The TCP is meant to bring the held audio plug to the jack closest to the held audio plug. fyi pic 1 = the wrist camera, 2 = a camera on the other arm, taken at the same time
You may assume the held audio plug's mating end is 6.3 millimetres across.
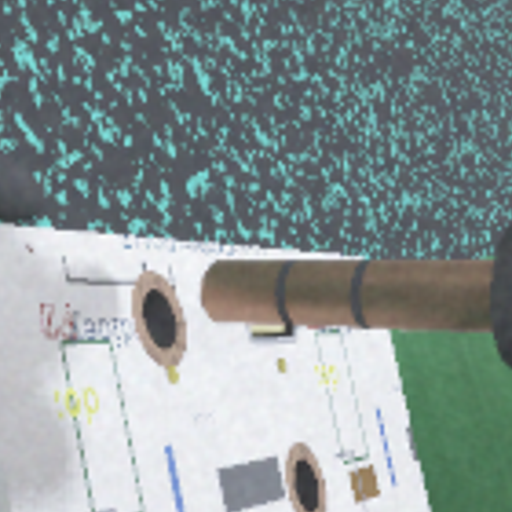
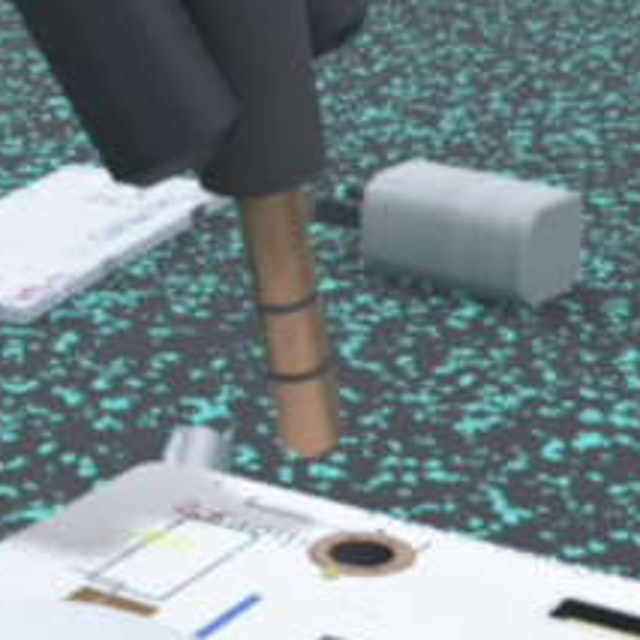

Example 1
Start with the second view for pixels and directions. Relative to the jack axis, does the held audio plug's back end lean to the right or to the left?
left
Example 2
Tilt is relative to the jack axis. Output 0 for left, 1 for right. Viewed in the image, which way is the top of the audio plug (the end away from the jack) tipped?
0
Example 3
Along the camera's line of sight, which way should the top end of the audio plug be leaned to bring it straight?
Away from the camera
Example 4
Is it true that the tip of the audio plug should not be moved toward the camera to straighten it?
No
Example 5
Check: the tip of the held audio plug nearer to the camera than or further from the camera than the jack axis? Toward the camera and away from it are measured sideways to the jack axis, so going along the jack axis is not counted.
further
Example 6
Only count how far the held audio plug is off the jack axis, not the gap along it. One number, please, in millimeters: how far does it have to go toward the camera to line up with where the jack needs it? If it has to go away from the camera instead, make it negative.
+3.6 mm
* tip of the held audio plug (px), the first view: (210, 291)
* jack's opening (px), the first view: (159, 319)
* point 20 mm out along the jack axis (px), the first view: (329, 275)
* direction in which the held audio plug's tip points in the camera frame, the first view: [-0.76, -0.01, 0.65]
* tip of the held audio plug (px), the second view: (313, 443)
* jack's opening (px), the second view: (361, 553)
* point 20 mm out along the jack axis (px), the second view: (369, 362)
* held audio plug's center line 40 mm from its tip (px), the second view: (244, 64)
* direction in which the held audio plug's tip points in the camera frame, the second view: [0.18, 0.80, 0.57]
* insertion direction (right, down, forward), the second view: [-0.01, 0.90, 0.43]
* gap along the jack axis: 10.1 mm
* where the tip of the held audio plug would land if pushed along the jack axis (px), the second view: (310, 536)
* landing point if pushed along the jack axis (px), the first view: (127, 313)
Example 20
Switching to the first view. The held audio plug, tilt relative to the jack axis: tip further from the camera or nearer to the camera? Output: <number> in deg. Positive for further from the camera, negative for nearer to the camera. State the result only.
6
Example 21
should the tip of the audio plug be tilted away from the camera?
no
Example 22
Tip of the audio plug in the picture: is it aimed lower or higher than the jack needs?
higher
